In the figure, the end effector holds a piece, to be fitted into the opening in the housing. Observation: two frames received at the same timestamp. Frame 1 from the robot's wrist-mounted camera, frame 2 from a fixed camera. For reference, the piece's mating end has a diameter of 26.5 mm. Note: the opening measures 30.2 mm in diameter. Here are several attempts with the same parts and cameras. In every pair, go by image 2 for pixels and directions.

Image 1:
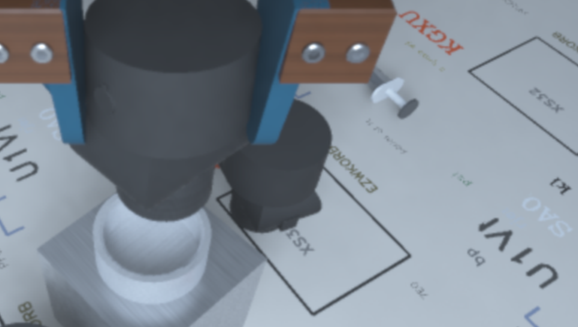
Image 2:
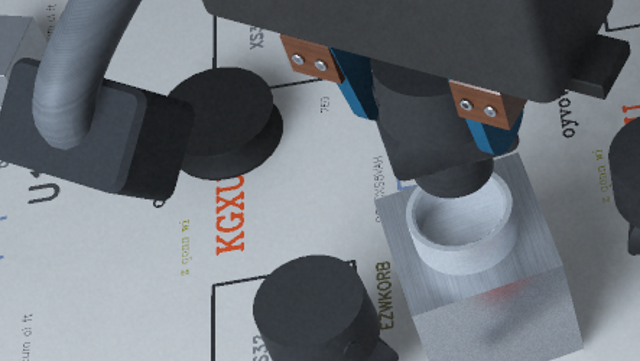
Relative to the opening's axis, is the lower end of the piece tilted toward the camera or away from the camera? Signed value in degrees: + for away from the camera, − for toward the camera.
-5

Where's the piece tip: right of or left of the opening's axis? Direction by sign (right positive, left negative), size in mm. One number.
+2.2

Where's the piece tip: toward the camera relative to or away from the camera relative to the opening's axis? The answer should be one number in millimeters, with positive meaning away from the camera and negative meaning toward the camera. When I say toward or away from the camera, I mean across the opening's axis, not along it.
-1.7
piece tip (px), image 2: (454, 170)
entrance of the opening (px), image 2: (459, 207)
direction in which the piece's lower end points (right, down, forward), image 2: [0.02, 0.67, 0.75]

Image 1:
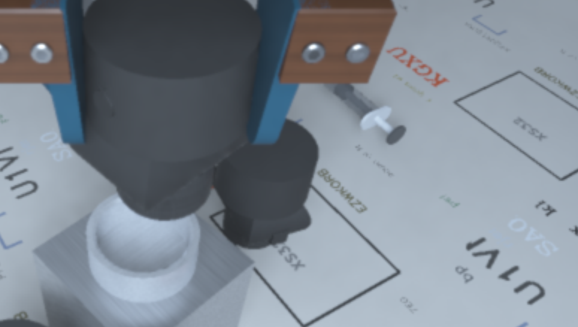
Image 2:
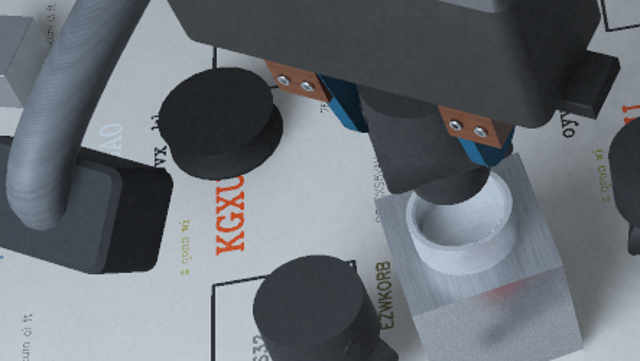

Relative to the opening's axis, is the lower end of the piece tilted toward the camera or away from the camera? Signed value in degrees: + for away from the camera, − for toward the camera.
0

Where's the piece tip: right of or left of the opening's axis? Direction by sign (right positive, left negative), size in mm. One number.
+0.8

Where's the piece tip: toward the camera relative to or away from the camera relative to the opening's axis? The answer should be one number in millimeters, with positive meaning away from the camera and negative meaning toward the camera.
-7.6
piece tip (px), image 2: (450, 174)
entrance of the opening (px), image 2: (459, 207)
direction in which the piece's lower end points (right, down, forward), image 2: [0.07, 0.58, 0.81]
